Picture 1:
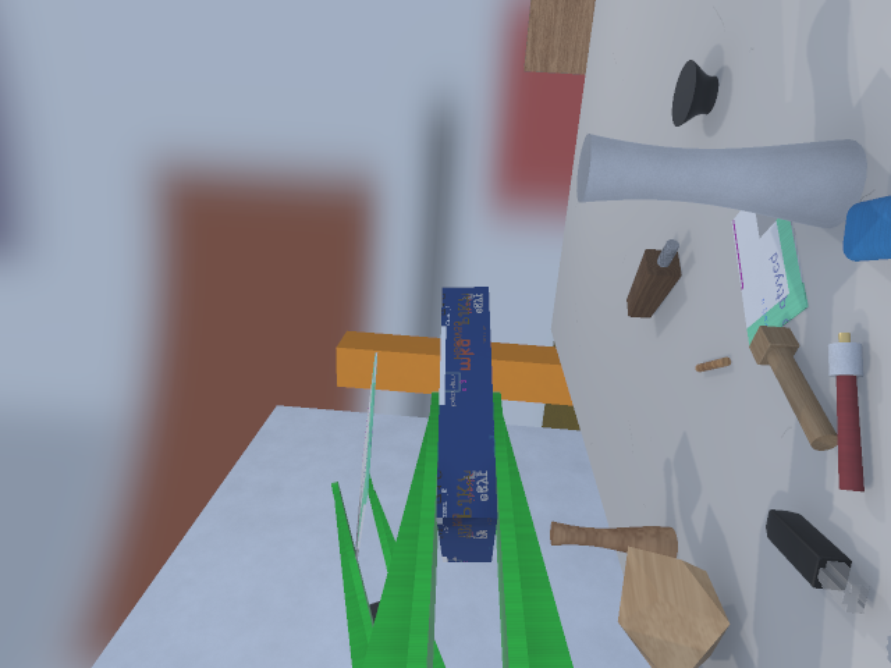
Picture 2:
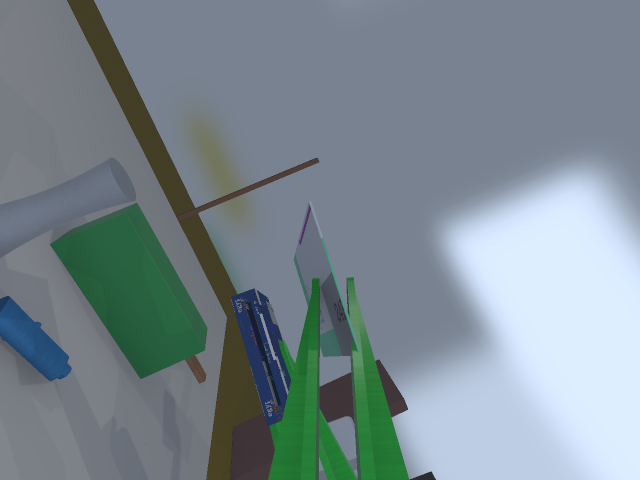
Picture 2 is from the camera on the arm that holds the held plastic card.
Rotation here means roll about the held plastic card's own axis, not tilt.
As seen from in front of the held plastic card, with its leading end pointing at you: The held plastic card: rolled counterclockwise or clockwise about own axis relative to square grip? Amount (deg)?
17° clockwise
